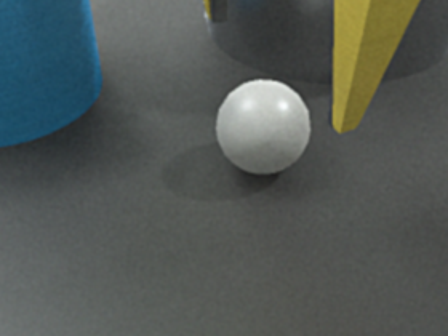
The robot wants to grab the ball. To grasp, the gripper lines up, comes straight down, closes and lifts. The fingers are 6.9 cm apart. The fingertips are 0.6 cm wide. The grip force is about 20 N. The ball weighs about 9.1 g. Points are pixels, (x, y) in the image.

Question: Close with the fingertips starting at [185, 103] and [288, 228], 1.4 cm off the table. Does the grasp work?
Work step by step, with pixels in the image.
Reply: Way in: clear.
The fingers overlap it by 0.8 cm from their tips.
They only catch its edge, so the first finger pushes it aside.
Answer: No.
